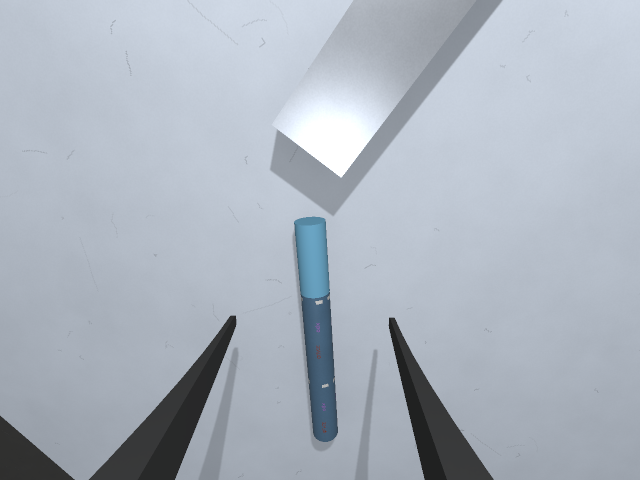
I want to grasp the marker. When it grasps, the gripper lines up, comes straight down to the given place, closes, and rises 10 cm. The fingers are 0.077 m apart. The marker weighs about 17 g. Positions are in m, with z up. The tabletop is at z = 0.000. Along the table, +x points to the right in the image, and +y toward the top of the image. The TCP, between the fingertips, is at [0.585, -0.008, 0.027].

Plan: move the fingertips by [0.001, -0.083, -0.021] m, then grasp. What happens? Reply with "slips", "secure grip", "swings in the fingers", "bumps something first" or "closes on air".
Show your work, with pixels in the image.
Open fingertips: [255, 415] and [376, 417]
Their height above the table: 0.006 m
Way in: clear.
The fingers overlap it by 0.010 m from their tips.
Width at the pads: 0.015 m
Once gripped, the pads press on it head-on.
Weight: about 17 g
Center of mass: [318, 337], 0.060 m horizontally from the middle of where it's gripped
The pads can hold that.
Answer: secure grip

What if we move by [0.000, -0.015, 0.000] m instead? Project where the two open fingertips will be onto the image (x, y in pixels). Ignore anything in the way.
[238, 344] and [387, 347]

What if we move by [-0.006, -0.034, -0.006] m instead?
[232, 365] and [371, 367]

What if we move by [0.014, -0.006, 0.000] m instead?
[264, 330] and [416, 332]

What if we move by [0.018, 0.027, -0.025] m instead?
[276, 252] and [417, 253]
